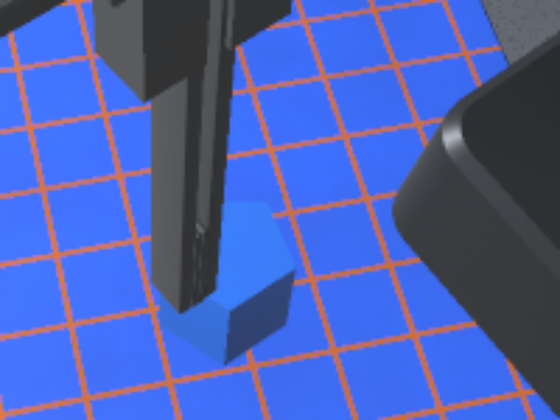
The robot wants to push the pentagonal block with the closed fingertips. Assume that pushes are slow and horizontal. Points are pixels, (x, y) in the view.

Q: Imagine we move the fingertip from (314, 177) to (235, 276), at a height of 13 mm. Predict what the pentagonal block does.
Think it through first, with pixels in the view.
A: In the view, it goes mostly down.
The center of mass is at (225, 279). Projected to the push's height, it's at (223, 291).
The push's line passes through the center of mass.
Pushing down, through the center of mass, slides it with almost no turn.
Answer: It slides along with almost no turn.
